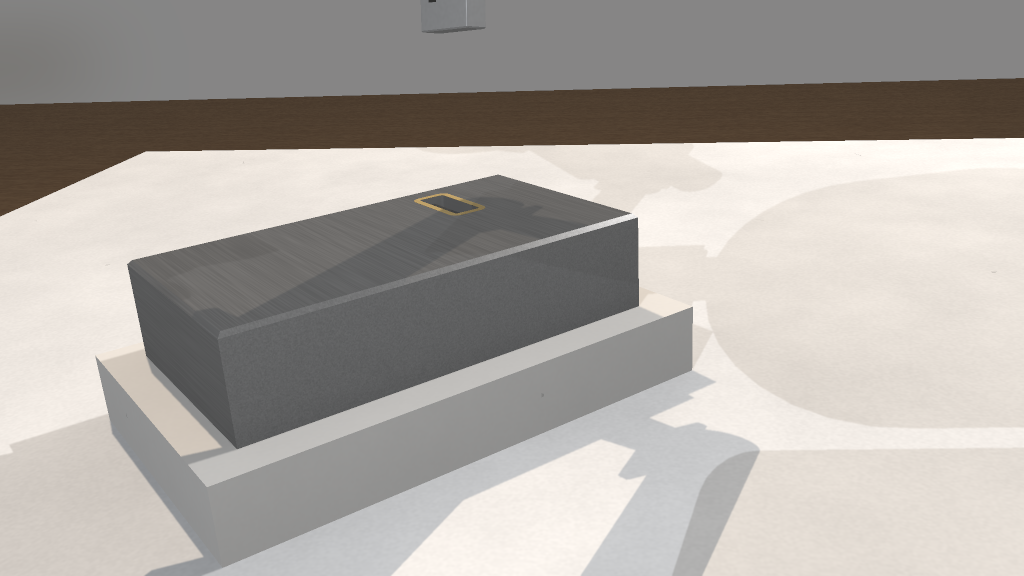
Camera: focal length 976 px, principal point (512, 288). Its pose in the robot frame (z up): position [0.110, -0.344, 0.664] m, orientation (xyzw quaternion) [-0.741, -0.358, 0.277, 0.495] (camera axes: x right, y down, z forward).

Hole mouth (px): (449, 204)
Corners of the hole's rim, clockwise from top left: (419, 200), (442, 195), (480, 207), (456, 214)
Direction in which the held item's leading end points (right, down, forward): [0.01, 0.98, 0.17]
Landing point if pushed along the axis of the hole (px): (466, 203)
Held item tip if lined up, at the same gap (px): (435, 31)
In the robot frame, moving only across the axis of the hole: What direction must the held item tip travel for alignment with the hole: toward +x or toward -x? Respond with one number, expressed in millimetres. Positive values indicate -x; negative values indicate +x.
2
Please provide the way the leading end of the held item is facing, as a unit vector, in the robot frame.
[0.13, -0.15, -0.98]
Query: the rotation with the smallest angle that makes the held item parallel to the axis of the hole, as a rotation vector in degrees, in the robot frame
[8, 7, 0]
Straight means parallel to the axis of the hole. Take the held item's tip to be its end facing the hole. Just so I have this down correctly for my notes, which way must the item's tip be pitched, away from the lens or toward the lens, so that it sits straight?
Away
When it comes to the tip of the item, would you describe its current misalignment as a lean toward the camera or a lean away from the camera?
Toward
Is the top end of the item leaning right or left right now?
Right
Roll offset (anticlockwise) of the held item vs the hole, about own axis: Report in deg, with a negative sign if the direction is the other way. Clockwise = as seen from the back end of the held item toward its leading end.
9
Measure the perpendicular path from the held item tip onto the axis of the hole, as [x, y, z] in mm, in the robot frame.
[-2.2, -2.3, 0.0]
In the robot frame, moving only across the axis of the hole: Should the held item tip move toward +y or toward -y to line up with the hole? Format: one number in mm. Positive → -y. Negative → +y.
2
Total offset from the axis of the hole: 3 mm
